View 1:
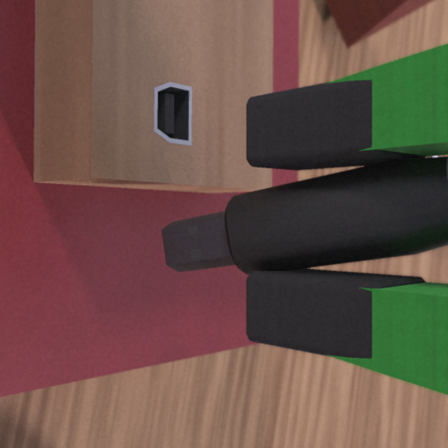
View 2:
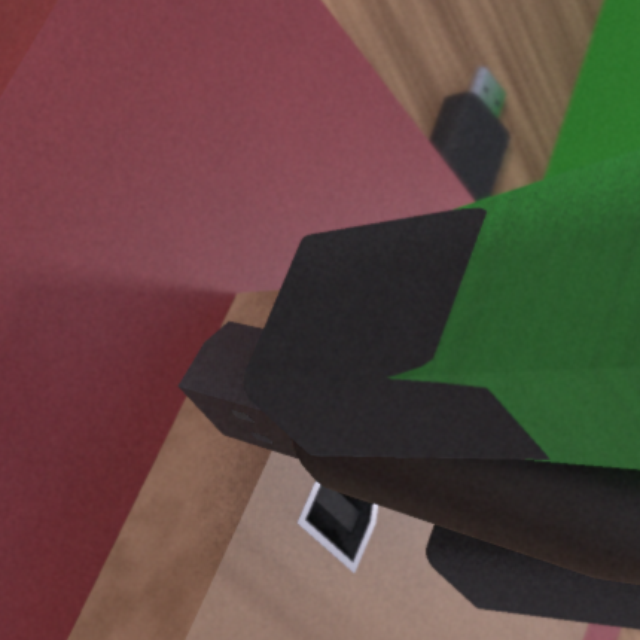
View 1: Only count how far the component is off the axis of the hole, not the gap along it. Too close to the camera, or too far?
Too close.

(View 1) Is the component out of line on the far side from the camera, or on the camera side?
On the camera side, 2.5 mm.

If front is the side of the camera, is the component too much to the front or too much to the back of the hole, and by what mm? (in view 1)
Too much to the front, 2.5 mm.

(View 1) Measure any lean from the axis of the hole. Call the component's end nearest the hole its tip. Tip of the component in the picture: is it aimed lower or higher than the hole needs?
lower

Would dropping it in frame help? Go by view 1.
No

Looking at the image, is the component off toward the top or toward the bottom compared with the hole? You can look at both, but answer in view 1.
It's off toward the bottom of the image.

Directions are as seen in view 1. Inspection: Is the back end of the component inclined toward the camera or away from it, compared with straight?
The back end is inclined 8° away from the camera.

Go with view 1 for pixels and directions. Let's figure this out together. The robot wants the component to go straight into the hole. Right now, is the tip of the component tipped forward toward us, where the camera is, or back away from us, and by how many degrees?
Forward toward us, 8 degrees.
